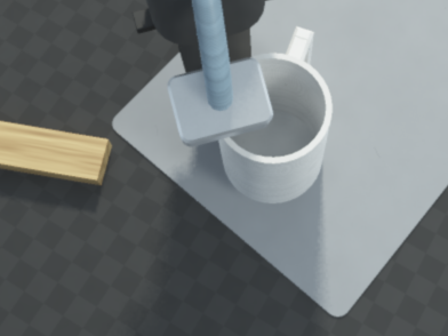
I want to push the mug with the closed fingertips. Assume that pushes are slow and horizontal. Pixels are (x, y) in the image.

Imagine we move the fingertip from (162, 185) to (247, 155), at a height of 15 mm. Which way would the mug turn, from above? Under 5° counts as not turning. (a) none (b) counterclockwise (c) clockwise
a
